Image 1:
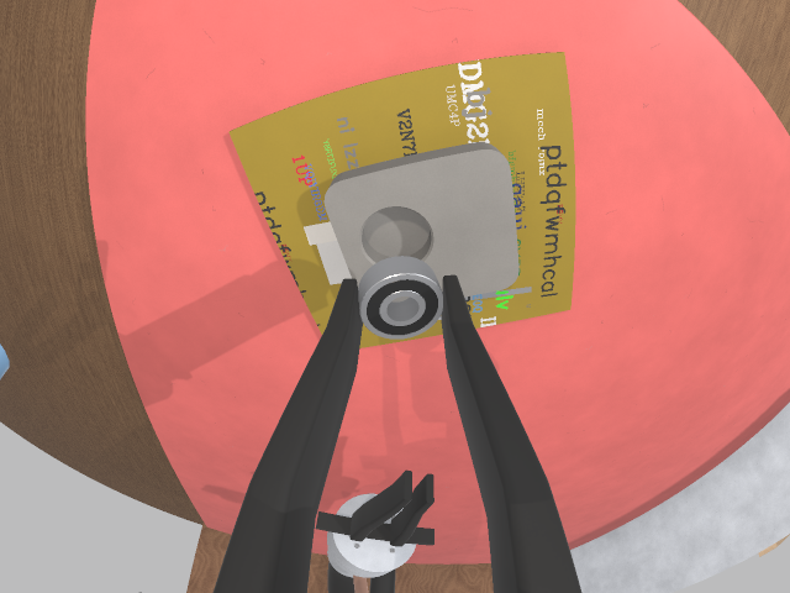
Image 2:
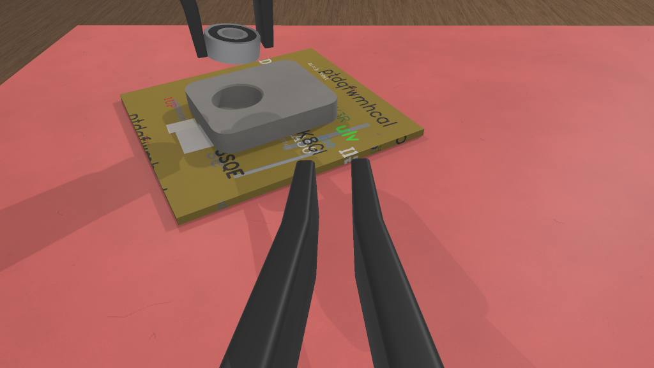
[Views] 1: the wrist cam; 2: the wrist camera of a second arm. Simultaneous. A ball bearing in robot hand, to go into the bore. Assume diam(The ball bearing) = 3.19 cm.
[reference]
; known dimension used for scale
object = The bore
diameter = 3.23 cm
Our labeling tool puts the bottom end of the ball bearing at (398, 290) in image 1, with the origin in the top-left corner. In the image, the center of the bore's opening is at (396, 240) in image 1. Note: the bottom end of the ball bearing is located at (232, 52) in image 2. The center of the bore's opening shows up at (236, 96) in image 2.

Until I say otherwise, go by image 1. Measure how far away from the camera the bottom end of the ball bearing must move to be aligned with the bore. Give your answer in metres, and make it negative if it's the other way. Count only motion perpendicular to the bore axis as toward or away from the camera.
-0.0053
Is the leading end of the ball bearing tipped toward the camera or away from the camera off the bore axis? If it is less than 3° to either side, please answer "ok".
ok
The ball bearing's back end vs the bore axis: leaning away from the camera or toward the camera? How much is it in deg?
away, 1°
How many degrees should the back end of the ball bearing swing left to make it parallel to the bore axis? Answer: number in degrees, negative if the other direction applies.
9
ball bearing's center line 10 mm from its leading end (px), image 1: (402, 306)
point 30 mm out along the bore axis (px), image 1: (395, 277)
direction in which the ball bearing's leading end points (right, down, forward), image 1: [-0.14, -0.62, 0.77]
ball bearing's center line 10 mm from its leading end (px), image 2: (232, 36)
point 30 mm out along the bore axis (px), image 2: (229, 51)
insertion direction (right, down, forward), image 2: [0.01, 0.77, 0.64]
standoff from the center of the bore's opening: 0.0310 m
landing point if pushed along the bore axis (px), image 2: (239, 99)
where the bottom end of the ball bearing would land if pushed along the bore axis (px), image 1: (398, 250)
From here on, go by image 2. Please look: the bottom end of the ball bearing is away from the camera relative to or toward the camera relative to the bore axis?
toward
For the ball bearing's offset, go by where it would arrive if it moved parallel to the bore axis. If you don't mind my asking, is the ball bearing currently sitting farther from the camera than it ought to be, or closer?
closer
